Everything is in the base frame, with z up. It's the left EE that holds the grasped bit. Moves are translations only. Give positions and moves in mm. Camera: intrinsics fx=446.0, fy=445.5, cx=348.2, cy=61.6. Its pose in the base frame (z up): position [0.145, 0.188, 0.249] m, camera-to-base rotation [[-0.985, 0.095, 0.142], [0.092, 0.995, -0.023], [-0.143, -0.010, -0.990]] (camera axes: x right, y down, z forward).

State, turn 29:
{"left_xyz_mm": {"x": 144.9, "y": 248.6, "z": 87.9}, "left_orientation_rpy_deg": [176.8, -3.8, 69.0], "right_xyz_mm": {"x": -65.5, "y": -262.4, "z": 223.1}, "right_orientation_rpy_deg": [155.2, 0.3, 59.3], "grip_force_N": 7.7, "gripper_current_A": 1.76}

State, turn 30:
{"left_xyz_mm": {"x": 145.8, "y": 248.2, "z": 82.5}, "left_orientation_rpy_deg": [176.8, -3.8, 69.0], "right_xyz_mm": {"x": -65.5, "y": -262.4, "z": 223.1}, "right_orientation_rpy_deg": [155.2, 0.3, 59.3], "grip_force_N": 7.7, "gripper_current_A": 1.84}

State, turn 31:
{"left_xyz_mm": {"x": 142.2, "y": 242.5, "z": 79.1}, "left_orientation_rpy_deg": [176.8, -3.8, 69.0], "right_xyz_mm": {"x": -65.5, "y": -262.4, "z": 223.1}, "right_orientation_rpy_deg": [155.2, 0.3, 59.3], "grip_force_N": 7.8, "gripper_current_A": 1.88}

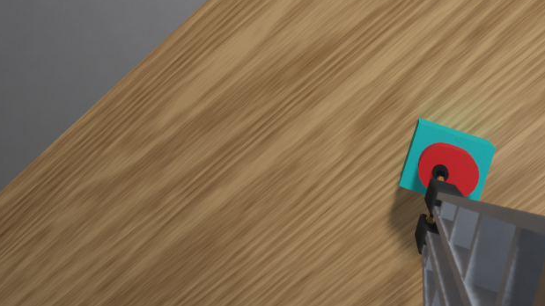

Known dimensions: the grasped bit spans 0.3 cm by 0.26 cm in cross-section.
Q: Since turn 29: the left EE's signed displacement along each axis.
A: {"x": -2.7, "y": -6.1, "z": -8.8}

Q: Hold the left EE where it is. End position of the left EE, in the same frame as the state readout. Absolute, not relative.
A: {"x": 142.2, "y": 242.5, "z": 79.1}

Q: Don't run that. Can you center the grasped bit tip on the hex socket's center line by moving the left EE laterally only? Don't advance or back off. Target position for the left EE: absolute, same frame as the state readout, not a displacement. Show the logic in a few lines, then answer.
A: Now at {"x": 142.2, "y": 242.5, "z": 79.1}
Move by {"x": -0.5, "y": 0.2, "z": 0.0}
x: 142.2 - 0.5 = 141.7
y: 242.5 + 0.2 = 242.7
z: 79.1 + 0.0 = 79.1
Final answer: {"x": 141.7, "y": 242.7, "z": 79.1}
